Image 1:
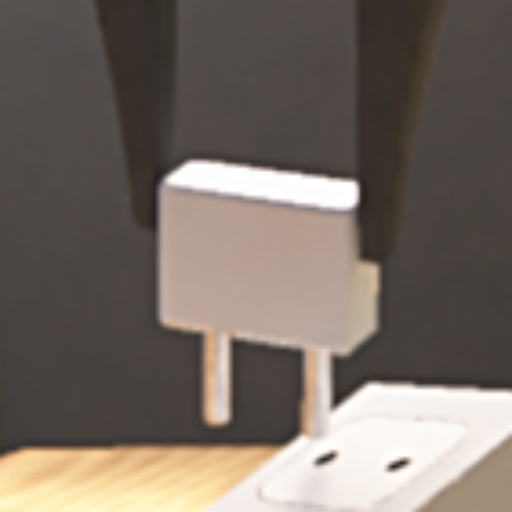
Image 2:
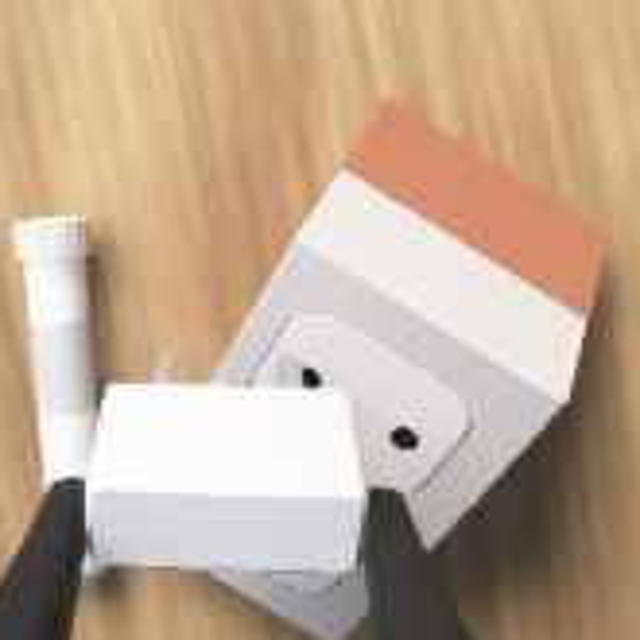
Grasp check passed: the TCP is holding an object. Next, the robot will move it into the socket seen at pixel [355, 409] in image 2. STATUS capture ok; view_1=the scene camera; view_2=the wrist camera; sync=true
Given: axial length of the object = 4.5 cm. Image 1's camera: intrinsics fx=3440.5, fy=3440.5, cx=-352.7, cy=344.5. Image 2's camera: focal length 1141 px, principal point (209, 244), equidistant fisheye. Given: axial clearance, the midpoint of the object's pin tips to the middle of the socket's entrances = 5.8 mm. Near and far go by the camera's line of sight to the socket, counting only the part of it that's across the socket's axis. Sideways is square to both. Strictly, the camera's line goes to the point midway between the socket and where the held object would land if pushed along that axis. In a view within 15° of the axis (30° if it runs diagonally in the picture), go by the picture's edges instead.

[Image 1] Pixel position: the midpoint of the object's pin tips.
(266, 428)

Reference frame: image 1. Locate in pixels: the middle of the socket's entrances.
(361, 461)

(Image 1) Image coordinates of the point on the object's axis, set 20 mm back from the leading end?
(266, 322)

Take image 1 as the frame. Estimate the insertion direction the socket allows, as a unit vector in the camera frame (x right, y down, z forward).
[0.45, 0.85, 0.26]

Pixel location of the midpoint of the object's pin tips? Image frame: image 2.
(229, 363)

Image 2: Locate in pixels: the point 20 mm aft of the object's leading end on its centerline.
(228, 428)

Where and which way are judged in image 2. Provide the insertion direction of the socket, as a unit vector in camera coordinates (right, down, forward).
[0.39, -0.50, 0.77]

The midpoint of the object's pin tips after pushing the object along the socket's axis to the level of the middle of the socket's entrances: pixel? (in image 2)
(243, 343)

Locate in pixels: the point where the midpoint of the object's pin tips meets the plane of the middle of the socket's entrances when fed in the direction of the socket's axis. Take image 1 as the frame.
(279, 456)

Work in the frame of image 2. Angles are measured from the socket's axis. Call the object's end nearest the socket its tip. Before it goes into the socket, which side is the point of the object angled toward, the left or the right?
It's angled toward the left.

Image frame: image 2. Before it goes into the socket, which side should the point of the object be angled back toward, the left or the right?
It should be angled back toward the right.

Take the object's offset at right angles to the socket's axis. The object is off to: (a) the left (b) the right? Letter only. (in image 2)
a

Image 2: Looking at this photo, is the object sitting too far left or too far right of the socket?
It's sitting too far left.

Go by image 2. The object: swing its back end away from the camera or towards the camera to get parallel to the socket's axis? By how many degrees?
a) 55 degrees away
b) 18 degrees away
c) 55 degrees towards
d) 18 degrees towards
b

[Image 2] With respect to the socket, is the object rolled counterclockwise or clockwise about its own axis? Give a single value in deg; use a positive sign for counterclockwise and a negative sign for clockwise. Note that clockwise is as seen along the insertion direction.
+24

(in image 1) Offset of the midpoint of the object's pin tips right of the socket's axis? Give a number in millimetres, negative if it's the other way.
-12.4

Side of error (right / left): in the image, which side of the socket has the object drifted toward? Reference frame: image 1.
Left

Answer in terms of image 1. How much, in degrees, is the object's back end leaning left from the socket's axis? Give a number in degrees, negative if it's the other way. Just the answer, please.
-23

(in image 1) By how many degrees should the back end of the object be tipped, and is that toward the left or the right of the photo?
23°, toward the left.
